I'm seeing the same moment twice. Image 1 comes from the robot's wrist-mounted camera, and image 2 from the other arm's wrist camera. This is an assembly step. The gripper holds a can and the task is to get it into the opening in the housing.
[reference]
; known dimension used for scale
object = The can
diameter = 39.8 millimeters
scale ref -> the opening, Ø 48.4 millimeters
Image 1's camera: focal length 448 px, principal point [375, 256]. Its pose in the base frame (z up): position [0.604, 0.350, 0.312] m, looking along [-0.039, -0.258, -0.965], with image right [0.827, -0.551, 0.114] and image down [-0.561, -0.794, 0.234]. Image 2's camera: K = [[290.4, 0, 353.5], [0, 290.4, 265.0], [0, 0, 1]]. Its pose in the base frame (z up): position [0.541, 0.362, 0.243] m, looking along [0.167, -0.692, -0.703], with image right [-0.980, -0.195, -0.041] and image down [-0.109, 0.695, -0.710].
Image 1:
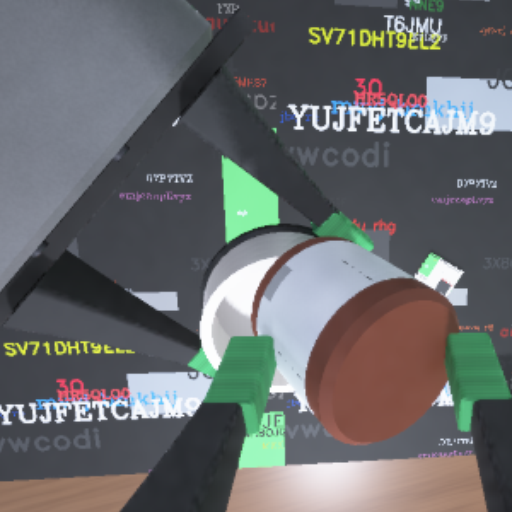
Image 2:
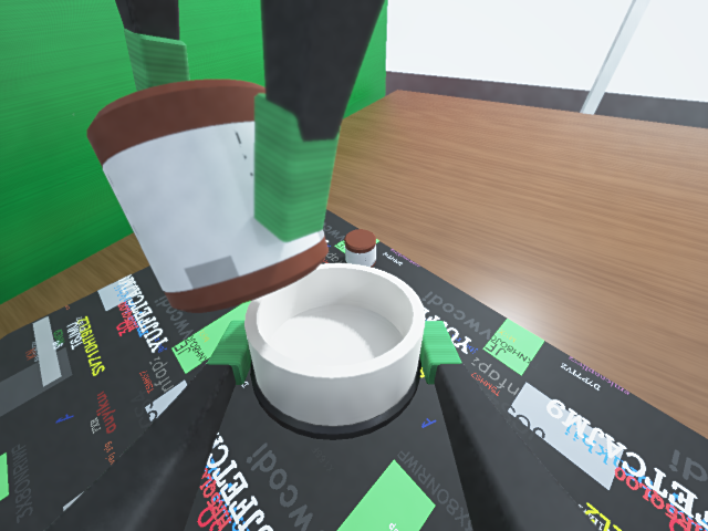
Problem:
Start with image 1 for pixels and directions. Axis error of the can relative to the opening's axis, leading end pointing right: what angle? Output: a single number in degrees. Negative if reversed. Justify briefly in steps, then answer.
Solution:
Leading end at [314, 299]
30 mm back along its center line: [375, 351]
If it were straight, that would be at [333, 367]
The difference has a component of 45.1 px right
At about 4.25 px/mm, that's 45.1 / 4.25 = 10.6 mm
Its rear end leans asin(10.6 / 30) = 21° that way, so its leading end points left
=> -21
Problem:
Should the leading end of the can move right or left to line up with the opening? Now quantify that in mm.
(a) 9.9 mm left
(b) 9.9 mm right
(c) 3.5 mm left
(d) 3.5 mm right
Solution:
a
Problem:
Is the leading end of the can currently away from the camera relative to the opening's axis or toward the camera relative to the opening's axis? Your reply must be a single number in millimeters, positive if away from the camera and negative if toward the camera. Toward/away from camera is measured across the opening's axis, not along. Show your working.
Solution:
Image 1: leading end at [314, 299], opening at [288, 329]
Image 2: leading end at [257, 278], opening at [336, 305]
Let g be the gap along the axis, d the offset away from image 1's camera, and s the offset to the right in image 1
s ≈ 9.9 mm
In image 1 it looks -7.1 mm out along the axis: 0.58 g + 0.81 d - 0.04 s = -7.1
In image 2 it looks -20.3 mm across the axis (right is positive): 0.66 d - 0.75 s = -20.3
Solving: g = 15.7 mm, d = -19.5 mm
=> -19.5
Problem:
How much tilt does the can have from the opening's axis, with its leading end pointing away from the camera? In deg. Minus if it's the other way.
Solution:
0
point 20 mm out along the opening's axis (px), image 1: [294, 368]
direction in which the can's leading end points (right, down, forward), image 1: [-0.58, -0.34, 0.74]
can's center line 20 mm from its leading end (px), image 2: [228, 203]
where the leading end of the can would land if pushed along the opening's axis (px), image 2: [265, 324]
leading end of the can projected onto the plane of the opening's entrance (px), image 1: [307, 273]
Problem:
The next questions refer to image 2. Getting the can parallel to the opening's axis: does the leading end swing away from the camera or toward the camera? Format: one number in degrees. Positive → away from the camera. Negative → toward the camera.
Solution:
16
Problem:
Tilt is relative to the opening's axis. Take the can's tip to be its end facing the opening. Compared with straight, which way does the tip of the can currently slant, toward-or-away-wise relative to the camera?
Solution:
Toward the camera
